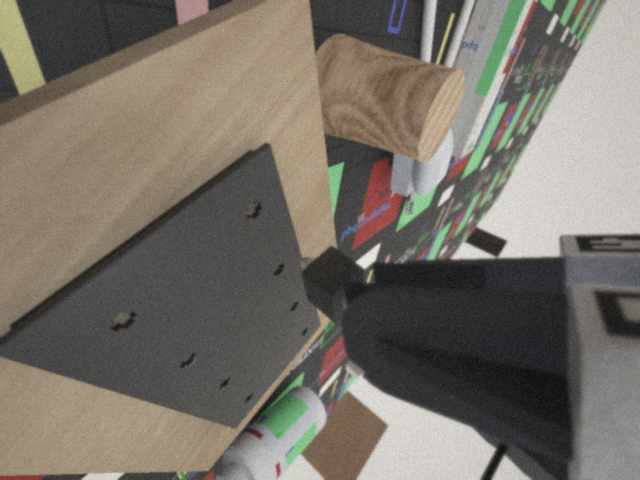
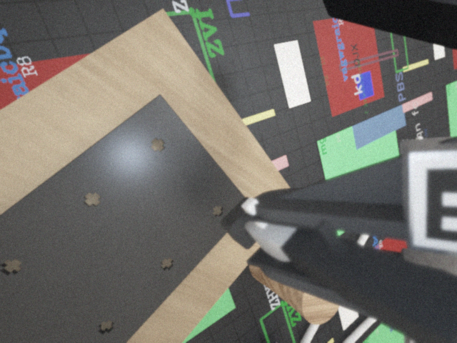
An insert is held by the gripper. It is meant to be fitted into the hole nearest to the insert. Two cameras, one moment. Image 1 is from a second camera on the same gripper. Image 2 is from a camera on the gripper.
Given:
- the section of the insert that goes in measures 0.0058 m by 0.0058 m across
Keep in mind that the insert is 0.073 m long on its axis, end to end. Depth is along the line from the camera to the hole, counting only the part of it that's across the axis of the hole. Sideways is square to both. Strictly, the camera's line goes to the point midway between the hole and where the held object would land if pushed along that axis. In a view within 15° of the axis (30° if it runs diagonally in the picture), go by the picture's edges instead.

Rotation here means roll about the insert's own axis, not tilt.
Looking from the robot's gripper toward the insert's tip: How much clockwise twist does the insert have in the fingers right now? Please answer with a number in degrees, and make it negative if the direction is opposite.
-30
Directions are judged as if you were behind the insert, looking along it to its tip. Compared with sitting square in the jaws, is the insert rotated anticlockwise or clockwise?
anticlockwise
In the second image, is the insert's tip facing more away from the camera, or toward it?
away
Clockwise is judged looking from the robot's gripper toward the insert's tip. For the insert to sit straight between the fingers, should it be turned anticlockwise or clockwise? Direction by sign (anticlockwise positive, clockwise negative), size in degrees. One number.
-30
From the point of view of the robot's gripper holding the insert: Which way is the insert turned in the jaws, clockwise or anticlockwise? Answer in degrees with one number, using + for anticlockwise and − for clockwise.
30
